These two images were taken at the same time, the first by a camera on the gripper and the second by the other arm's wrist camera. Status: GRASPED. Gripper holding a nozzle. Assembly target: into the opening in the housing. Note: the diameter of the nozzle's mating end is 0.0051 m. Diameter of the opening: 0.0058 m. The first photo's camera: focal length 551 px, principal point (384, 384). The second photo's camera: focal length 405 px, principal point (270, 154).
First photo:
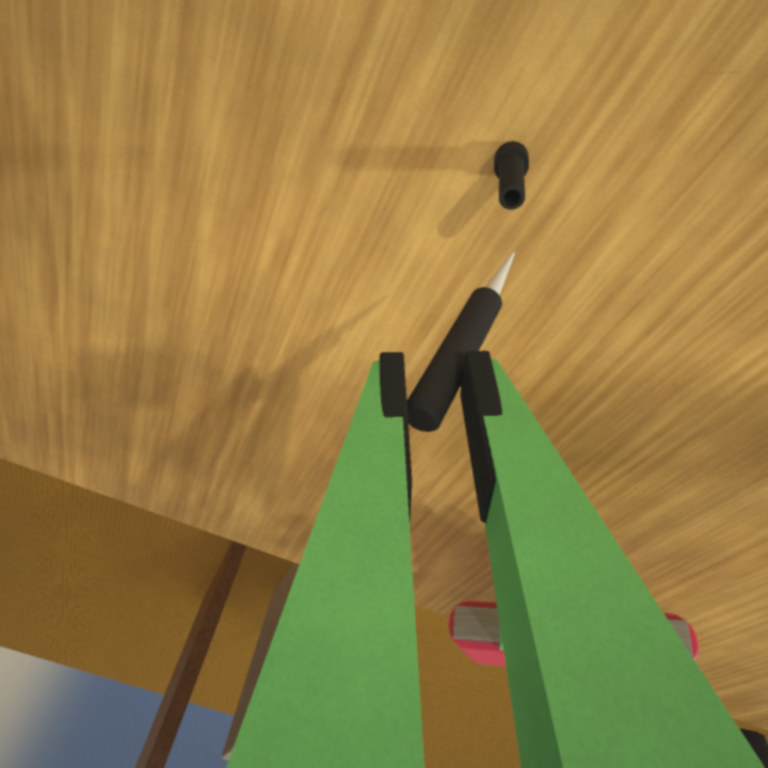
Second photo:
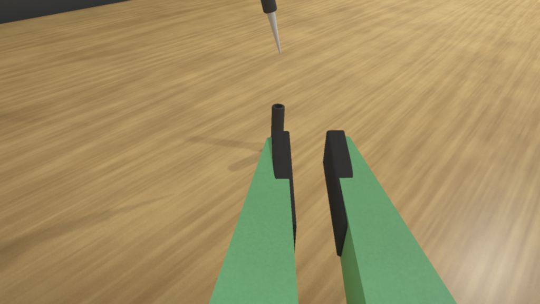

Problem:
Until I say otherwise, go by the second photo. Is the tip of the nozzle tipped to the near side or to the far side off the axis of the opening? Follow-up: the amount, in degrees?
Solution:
near side, 4°
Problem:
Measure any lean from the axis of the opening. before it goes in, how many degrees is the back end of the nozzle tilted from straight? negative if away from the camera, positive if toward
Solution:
-4°
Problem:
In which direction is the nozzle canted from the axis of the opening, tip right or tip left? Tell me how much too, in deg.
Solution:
right, 15°
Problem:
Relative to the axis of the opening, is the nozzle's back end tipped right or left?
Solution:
left
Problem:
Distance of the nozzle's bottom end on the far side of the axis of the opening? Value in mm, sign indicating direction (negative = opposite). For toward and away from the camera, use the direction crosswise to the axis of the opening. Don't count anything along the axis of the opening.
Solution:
0.0
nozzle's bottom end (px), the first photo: (512, 253)
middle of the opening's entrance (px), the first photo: (511, 198)
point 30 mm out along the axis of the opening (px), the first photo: (512, 243)
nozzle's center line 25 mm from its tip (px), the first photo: (487, 298)
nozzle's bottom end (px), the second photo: (280, 53)
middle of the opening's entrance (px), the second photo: (278, 106)
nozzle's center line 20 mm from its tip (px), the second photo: (272, 21)
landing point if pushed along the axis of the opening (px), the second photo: (278, 106)
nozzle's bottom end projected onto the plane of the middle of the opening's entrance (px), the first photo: (511, 198)
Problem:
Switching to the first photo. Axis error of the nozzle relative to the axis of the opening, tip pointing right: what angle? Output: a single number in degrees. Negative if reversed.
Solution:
15
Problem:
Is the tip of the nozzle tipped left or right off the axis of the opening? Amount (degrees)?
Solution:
right, 15°
